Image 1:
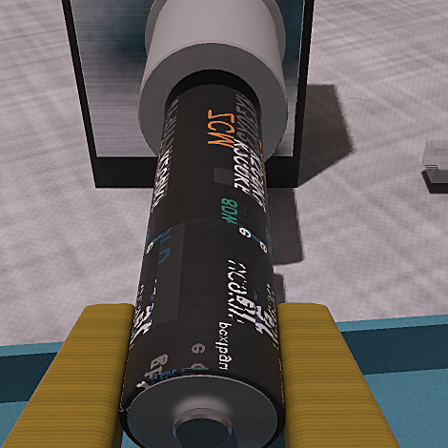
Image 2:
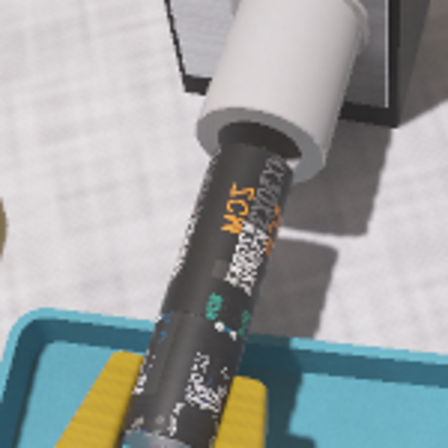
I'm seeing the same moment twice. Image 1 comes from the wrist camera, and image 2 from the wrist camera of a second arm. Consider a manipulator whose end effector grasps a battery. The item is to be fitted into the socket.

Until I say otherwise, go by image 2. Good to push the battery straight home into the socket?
Yes. It's lined up and straight, so slide it straight in.
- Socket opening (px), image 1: (212,117)
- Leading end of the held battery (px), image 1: (212,130)
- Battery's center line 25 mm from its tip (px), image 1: (209,209)
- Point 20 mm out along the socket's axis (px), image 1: (211,173)
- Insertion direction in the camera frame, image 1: [0.00, -0.69, 0.72]
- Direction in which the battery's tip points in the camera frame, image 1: [0.00, -0.69, 0.72]
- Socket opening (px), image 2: (259,147)
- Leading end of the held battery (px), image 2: (253,166)
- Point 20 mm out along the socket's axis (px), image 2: (233,226)
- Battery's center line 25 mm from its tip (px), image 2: (220,268)
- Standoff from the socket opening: 5.0 mm
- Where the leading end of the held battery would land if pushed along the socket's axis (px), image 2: (259,147)
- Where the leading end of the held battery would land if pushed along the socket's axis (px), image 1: (213,117)
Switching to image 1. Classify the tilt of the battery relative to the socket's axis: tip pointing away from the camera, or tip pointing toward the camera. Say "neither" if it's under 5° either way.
neither
